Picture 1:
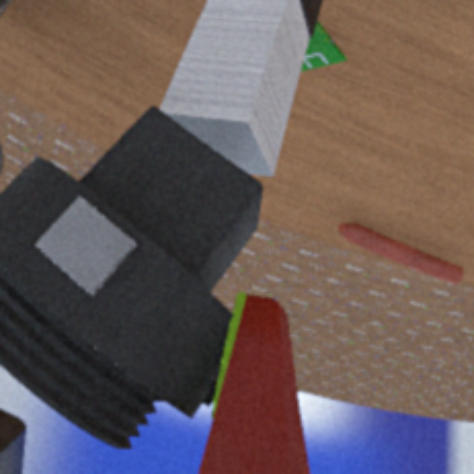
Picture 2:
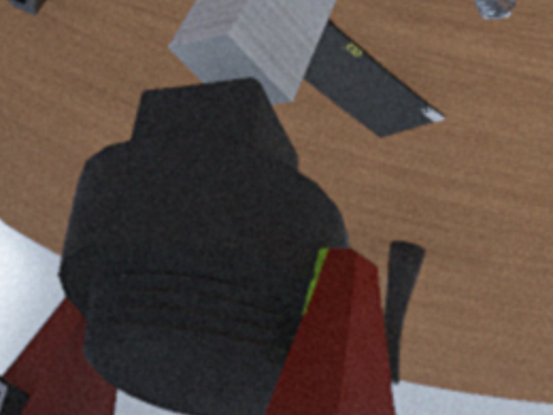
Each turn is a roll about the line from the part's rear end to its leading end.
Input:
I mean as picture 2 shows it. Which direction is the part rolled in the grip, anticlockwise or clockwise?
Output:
Clockwise

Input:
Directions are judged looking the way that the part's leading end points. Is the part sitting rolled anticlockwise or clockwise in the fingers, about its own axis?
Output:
Clockwise

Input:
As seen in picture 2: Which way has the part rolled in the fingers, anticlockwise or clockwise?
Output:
Clockwise
